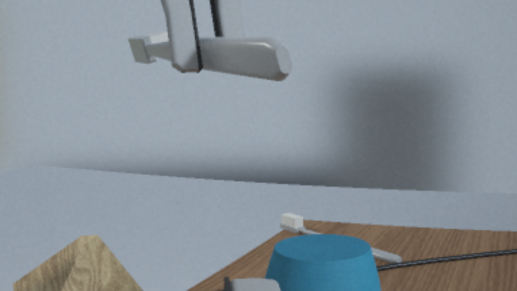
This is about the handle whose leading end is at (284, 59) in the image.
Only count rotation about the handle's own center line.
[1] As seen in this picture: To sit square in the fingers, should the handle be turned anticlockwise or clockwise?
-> Clockwise
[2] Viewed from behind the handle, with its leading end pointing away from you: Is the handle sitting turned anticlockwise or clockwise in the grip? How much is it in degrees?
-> 17° clockwise
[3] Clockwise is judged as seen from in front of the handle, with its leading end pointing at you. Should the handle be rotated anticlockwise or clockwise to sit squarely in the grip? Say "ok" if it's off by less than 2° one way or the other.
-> Clockwise
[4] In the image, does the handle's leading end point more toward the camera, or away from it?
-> Toward
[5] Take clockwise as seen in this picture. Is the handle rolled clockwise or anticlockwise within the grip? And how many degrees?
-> 17° anticlockwise
